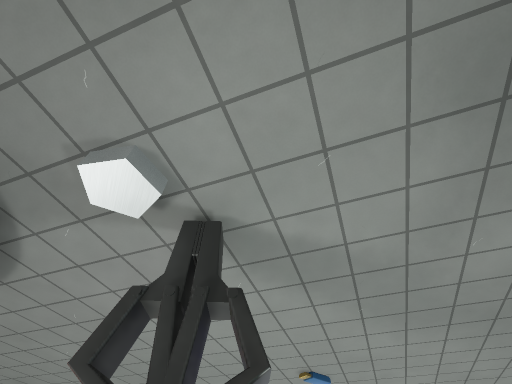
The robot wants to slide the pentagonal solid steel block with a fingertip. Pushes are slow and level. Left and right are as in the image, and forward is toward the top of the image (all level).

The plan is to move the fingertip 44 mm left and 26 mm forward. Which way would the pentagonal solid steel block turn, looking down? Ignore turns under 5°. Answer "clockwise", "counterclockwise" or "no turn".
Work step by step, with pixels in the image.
The push goes from (204, 231) to (118, 198).
In the image, it goes mostly left.
The center of mass is at (124, 182).
The push's line passes below the center of mass.
Pushing left, below the center of mass, turns it clockwise.
Answer: clockwise
